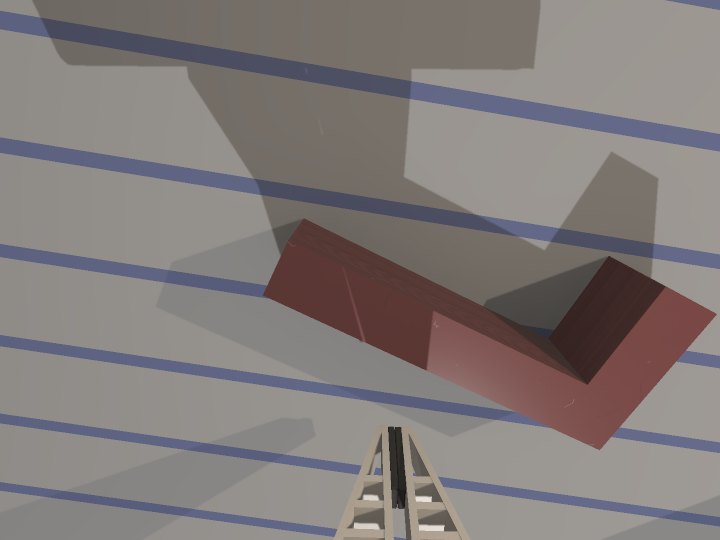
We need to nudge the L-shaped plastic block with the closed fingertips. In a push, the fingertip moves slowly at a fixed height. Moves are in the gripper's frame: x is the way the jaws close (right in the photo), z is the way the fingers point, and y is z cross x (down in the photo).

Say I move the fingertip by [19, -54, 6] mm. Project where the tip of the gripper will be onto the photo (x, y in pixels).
[465, 287]

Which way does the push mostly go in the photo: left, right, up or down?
up

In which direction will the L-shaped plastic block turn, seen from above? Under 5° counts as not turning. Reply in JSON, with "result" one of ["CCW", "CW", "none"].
{"result": "CW"}

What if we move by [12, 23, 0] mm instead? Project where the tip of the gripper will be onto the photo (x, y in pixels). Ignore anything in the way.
[424, 483]

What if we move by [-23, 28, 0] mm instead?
[327, 489]

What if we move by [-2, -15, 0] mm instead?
[390, 402]

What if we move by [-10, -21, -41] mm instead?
[361, 506]
